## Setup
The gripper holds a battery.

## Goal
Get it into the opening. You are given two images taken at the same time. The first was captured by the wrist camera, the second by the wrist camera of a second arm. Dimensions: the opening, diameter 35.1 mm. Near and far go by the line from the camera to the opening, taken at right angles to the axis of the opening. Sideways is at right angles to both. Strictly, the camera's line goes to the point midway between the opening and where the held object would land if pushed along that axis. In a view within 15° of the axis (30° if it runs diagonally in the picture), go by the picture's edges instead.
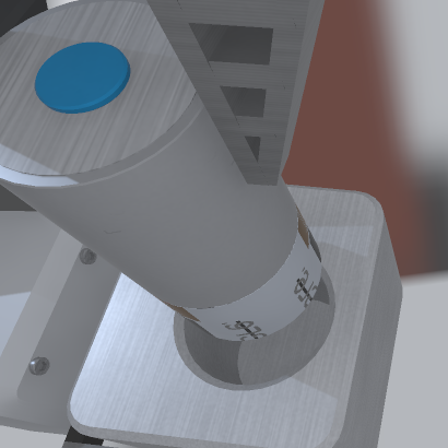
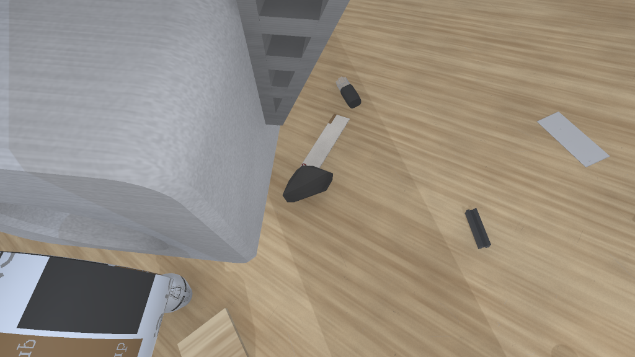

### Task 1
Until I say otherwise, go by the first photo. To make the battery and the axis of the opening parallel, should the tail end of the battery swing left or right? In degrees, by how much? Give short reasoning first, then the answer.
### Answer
Tip at [250, 273]
50 mm back along its center line: [132, 134]
If it were straight, that would be at [132, 134]
The difference has a component of 0.0 px right
At about 6.7 px/mm, that's 0.0 / 6.7 = 0.0 mm
Its tail end leans asin(0.0 / 50) = 0° that way
Answer: 0 degrees
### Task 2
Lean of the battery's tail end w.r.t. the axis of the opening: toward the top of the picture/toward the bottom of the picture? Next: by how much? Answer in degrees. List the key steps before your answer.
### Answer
Tip at [250, 273]
50 mm back along its center line: [132, 134]
If it were straight, that would be at [132, 134]
The difference has a component of 0.0 px toward the bottom of the picture
At about 5.65 px/mm, that's 0.0 / 5.65 = 0.0 mm
Its tail end leans asin(0.0 / 50) = 0° that way
Answer: 0 degrees
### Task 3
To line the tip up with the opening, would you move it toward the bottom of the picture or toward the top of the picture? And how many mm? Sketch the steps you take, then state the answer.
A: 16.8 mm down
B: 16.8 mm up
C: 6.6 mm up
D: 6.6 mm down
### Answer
Tip at [250, 273], opening at [255, 310]
Gap along the axis ≈ 7.3 mm
Pushed straight in, it lands at [261, 285]
Its miss has a component of 25.7 px toward the top of the picture
Scale that way ≈ 3.88 px/mm
Offset = 25.7 / 3.88 = 6.6 mm
Answer: D
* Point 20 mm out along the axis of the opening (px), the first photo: [221, 277]
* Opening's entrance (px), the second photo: [79, 231]
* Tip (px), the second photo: [93, 267]
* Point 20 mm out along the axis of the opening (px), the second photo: [36, 328]
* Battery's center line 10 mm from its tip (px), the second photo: [73, 317]
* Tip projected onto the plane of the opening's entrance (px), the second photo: [107, 234]
